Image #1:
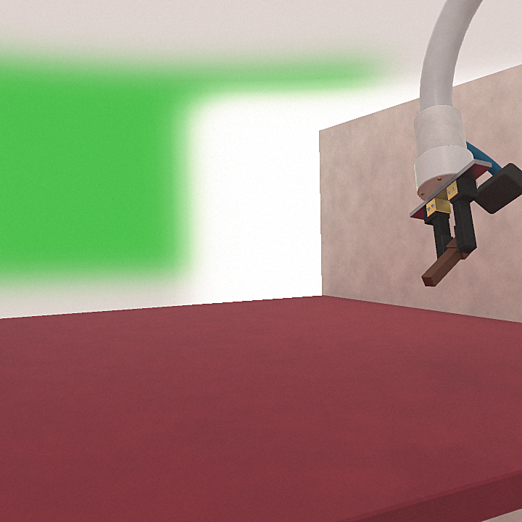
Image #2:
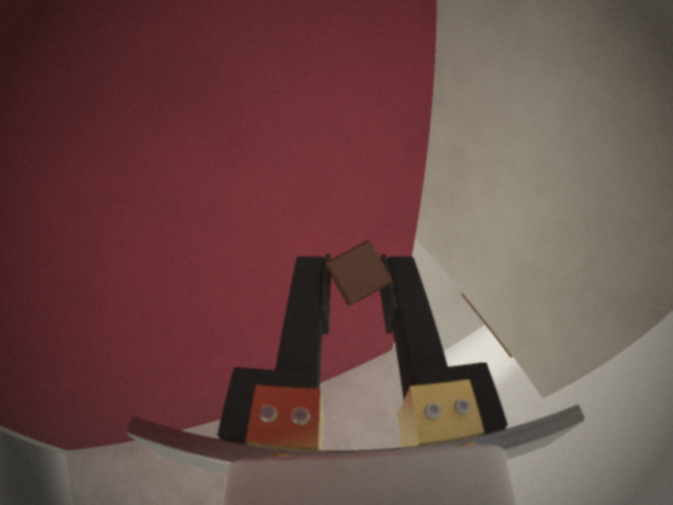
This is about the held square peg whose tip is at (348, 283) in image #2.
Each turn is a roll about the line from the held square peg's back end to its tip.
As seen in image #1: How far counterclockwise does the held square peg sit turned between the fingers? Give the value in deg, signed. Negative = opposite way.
-28
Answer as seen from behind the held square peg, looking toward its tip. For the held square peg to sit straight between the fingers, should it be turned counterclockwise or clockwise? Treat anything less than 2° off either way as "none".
Clockwise
